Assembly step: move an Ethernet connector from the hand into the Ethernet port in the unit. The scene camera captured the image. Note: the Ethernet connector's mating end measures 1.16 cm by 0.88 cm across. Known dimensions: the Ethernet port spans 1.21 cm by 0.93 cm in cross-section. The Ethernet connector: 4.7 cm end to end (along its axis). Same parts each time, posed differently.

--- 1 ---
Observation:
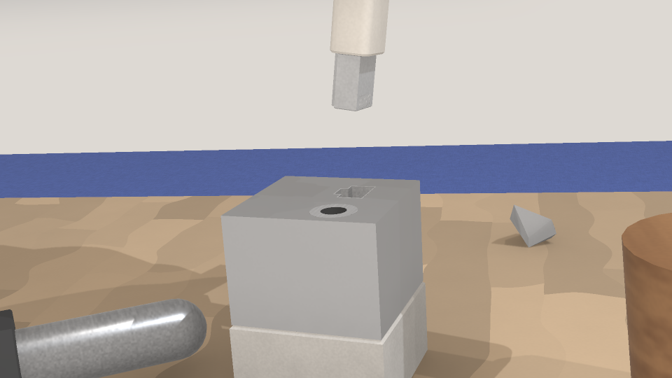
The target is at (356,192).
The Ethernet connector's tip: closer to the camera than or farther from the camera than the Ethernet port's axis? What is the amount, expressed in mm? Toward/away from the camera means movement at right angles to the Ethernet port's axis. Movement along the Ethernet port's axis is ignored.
closer, 2.0 mm
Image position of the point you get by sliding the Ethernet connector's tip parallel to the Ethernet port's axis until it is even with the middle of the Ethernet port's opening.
(357,193)
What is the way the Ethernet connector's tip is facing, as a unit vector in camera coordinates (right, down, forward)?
[-0.07, 0.96, 0.25]

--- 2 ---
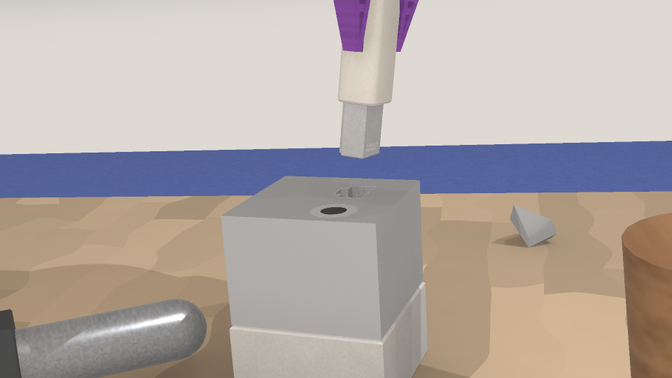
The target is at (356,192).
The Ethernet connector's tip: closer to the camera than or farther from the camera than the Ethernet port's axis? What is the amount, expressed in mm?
closer, 0.6 mm
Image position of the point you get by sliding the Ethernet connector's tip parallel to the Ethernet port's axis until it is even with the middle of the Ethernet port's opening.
(362,192)
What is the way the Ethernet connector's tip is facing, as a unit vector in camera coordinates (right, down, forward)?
[-0.08, 0.97, 0.21]

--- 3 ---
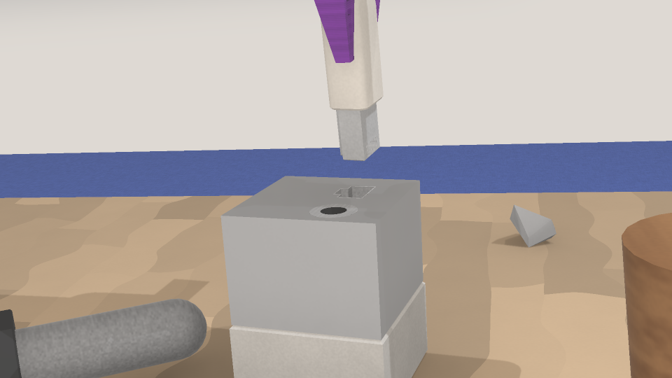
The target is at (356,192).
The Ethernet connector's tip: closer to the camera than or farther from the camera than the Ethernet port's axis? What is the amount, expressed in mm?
farther, 1.0 mm
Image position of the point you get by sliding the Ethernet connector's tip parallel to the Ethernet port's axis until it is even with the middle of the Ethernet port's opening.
(363,190)
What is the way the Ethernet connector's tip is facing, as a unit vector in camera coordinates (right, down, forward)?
[0.10, 0.93, 0.36]

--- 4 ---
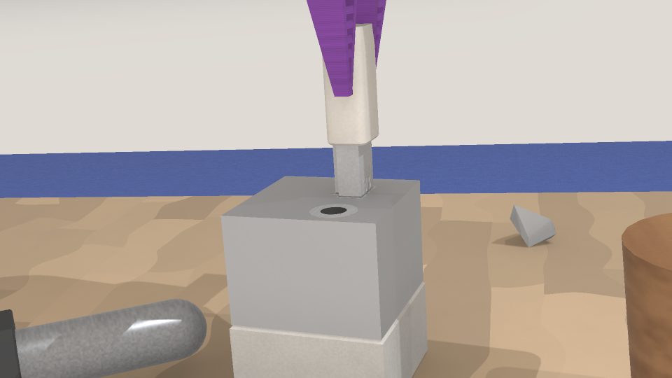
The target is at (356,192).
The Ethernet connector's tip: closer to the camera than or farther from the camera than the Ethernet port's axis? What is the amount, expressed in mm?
0.0 mm
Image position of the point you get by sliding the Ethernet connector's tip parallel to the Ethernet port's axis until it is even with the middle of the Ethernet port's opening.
(356,192)
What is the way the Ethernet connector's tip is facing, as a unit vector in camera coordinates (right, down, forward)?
[0.06, 0.97, 0.25]

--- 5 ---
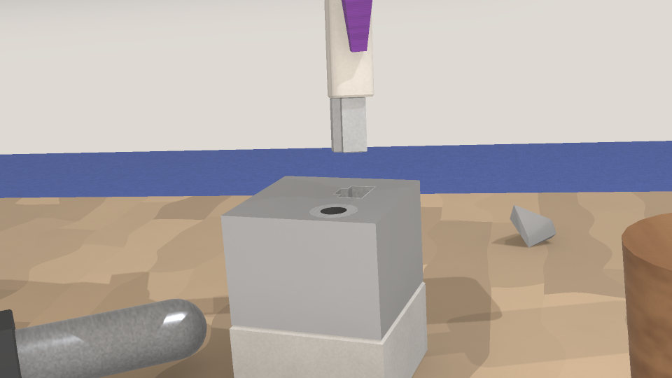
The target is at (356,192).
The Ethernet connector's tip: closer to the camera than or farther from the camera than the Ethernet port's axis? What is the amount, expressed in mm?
closer, 2.5 mm
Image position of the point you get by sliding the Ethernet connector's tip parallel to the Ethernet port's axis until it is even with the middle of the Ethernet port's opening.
(354,194)
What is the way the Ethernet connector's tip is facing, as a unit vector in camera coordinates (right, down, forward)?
[0.03, 0.99, 0.11]

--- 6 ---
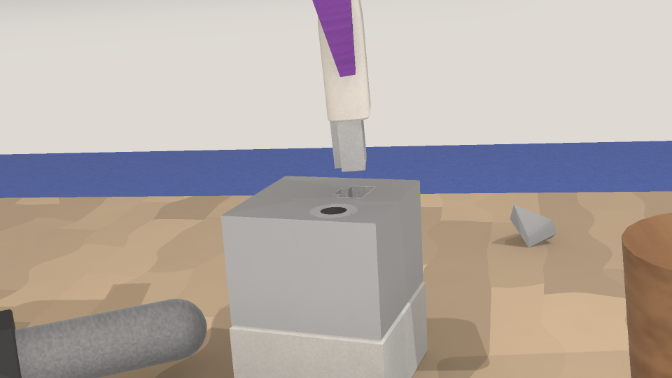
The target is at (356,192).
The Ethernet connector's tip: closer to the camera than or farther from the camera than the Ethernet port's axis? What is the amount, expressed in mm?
0.0 mm
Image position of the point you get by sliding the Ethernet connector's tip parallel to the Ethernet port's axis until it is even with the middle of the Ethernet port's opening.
(356,192)
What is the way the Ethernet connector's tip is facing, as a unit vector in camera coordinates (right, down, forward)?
[0.10, 0.93, 0.35]

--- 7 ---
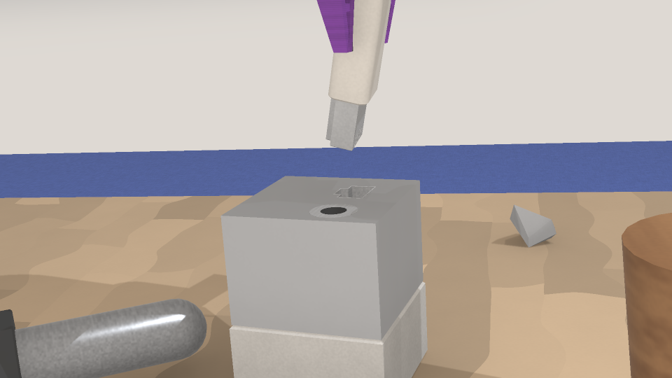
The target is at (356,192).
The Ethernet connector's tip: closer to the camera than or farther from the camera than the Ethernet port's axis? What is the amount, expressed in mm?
farther, 6.9 mm
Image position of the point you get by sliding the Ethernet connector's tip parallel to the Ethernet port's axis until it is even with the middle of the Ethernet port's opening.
(348,186)
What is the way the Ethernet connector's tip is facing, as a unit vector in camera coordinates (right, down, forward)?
[-0.12, 0.86, 0.50]

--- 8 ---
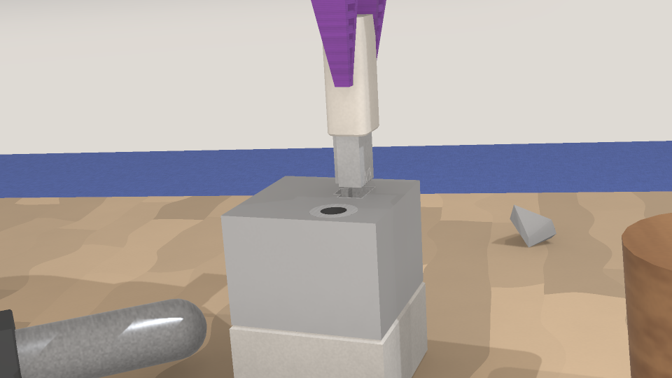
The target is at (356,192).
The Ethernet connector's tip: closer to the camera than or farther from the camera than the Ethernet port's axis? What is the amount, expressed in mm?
0.0 mm
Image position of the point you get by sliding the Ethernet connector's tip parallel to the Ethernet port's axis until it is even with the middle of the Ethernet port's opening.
(357,192)
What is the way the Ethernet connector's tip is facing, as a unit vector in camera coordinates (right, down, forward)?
[0.06, 0.96, 0.26]
